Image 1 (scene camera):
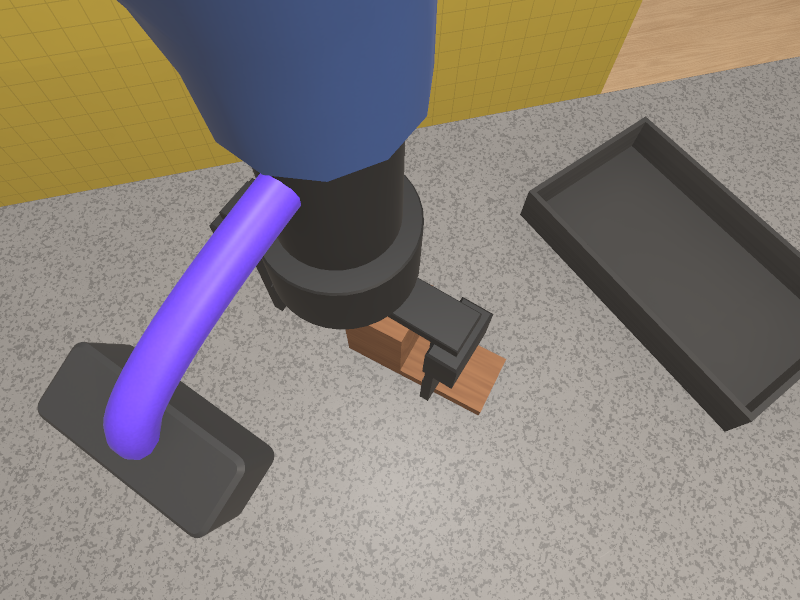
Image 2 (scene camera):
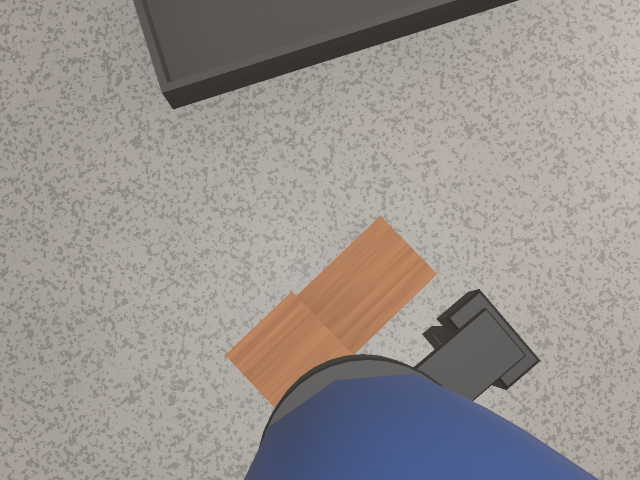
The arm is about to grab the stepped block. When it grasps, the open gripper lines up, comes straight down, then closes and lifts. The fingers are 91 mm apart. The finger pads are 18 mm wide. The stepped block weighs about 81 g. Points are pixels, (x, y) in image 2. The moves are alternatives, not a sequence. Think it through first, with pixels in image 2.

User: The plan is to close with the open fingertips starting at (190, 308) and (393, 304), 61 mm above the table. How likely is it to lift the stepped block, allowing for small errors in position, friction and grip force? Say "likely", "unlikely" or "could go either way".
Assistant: Way in: clear.
The fingers overlap it by 5 mm from their tips.
They meet a corner or a slope.
That's too steep for friction to hold.
Answer: unlikely

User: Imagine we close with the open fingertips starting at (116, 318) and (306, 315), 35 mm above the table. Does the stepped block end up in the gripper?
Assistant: Way in: a finger hits the stepped block at (305, 334).
Answer: No.

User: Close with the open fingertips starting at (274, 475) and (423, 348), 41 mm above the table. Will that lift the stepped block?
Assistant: Way in: clear.
Between the pads: nothing. They close 5 mm to the side of it.
Answer: No

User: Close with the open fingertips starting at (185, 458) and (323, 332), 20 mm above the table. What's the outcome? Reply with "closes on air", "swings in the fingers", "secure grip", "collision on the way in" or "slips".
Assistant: Way in: a finger hits the stepped block at (310, 317).
Answer: collision on the way in
